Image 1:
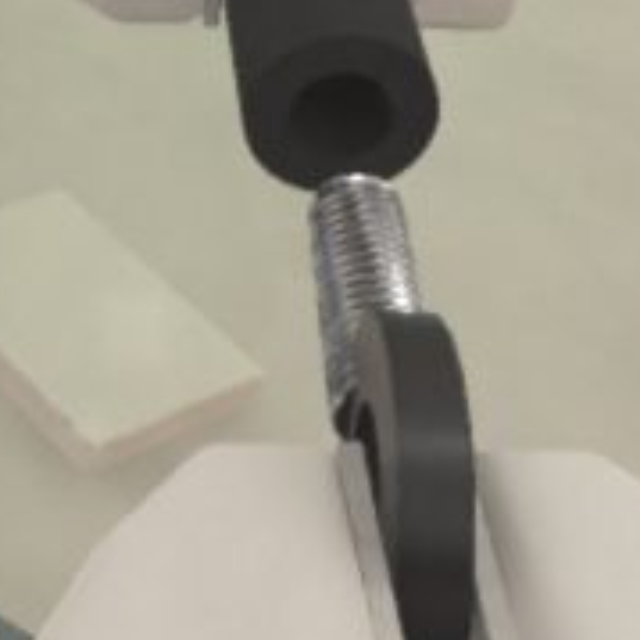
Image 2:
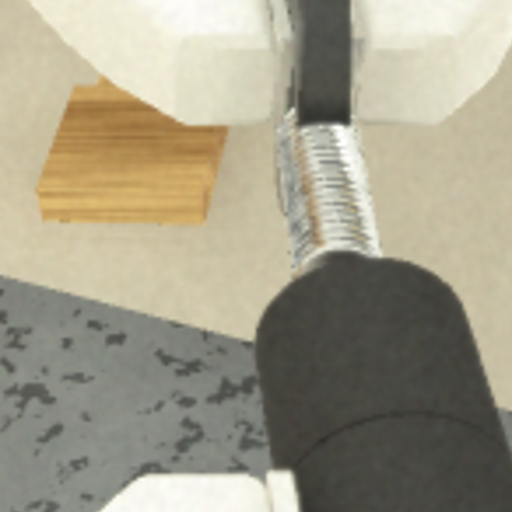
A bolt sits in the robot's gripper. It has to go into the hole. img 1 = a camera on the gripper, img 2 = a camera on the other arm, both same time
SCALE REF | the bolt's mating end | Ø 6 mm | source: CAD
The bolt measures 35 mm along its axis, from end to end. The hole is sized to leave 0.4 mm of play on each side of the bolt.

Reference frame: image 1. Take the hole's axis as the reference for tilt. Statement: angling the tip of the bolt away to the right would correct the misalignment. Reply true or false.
false

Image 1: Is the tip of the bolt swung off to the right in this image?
Yes.

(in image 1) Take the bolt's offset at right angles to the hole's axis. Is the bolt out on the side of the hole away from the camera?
Yes

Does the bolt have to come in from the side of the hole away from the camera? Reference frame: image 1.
Yes
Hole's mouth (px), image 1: x=341, y=116
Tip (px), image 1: x=355, y=210
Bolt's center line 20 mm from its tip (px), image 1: x=390, y=452
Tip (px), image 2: x=339, y=282
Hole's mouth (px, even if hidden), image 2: x=361, y=341
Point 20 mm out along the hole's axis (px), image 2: x=316, y=155
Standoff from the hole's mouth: 7.6 mm
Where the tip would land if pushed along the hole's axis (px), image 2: x=358, y=361
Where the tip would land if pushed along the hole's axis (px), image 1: x=338, y=135

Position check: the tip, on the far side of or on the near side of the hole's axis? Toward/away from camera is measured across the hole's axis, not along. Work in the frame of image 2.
Far side

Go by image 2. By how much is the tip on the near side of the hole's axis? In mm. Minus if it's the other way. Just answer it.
-1.5
